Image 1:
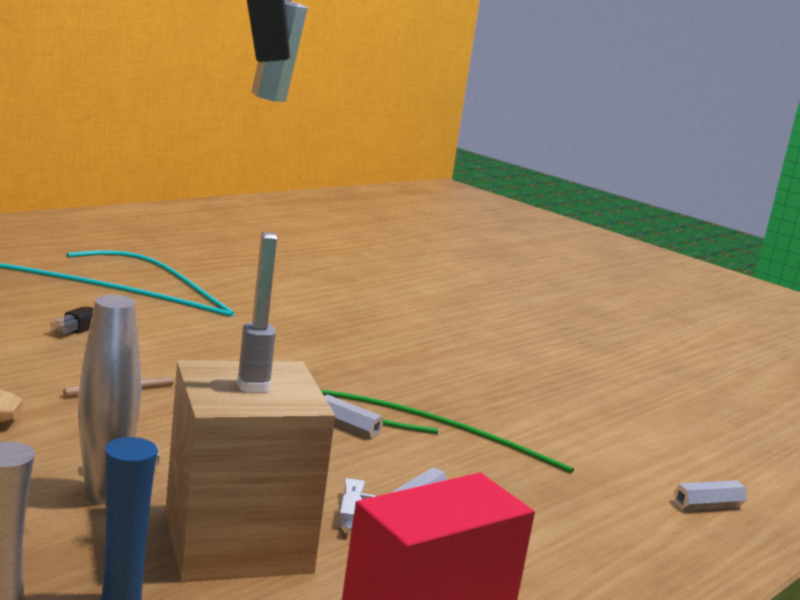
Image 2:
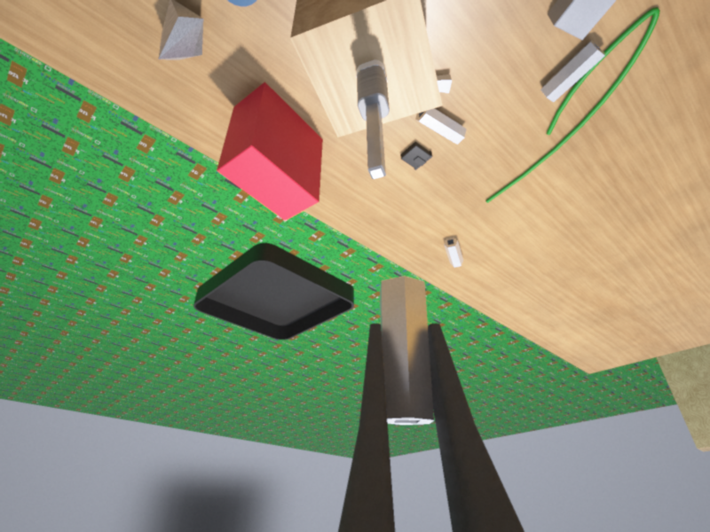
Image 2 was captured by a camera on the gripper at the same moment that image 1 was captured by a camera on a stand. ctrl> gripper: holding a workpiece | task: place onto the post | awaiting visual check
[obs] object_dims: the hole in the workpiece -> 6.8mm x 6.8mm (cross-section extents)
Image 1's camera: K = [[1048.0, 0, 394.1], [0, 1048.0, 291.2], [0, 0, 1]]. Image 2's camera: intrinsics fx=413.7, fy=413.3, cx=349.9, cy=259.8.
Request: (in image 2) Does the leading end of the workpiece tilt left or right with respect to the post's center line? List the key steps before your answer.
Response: Leading end at [401, 285]
30 mm back along its center line: [405, 380]
If it were straight, that would be at [409, 376]
The difference has a component of 4.0 px left
At about 3.53 px/mm, that's 4.0 / 3.53 = 1.1 mm
Its back end leans asin(1.1 / 30) = 2° that way, so its leading end points right
Answer: Right

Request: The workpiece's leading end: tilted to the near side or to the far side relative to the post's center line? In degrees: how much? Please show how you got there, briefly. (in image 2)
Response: If it were straight, the workpiece would be seen about 59° from end-on
It's seen about 66° from end-on
Its back end leans 66 - 59 = 7° to the far side, so its leading end points to the near side
Answer: 7 degrees to the near side

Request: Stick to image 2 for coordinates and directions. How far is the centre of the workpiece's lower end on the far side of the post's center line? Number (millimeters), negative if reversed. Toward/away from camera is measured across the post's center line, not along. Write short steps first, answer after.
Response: Image 2: leading end at [401, 285], post at [377, 173]
Image 1: leading end at [268, 97], post at [269, 233]
Let g be the gap along the axis, d the offset away from image 2's camera, and s the offset to the right in image 2
s ≈ 6.2 mm
In image 2 it looks 35.9 mm out along the axis: 0.68 g + 0.73 d - 0.02 s = 35.9
In image 1 it looks 59.0 mm out along the axis: 0.96 g + 0.27 s = 59.0
Solving: g = 59.7 mm, d = -6.3 mm
Answer: -6.3

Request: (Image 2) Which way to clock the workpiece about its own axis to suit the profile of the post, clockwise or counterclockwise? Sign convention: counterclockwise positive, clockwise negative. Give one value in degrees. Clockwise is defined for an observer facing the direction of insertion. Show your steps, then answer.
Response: Across its leading end, its midline runs from [380, 285] to [422, 286]
Matched to the post, that would run from [381, 288] to [422, 283]
So it's rolled about 20° clockwise
Answer: 20
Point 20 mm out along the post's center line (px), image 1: [273, 190]
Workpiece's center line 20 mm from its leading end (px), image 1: [278, 52]
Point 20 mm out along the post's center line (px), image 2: [378, 209]
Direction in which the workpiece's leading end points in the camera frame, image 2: [0.02, -0.88, 0.47]
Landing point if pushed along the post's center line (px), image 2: [391, 160]
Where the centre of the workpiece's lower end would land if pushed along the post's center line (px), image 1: [255, 228]
